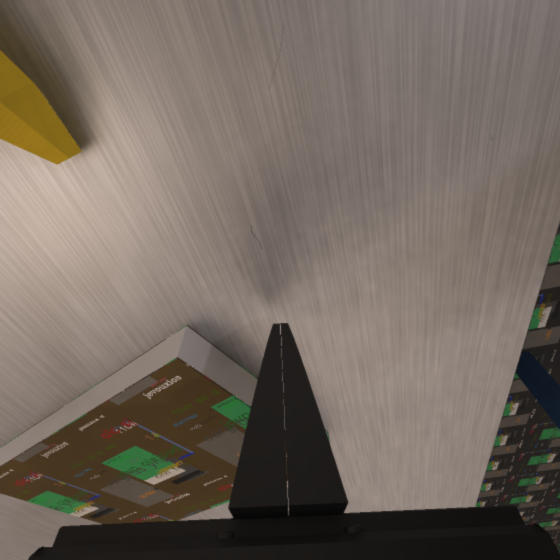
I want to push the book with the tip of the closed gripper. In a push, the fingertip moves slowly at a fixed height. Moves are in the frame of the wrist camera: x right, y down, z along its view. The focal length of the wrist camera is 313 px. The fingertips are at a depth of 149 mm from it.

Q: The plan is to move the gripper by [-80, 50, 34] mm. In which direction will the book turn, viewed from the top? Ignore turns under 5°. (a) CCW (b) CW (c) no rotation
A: a
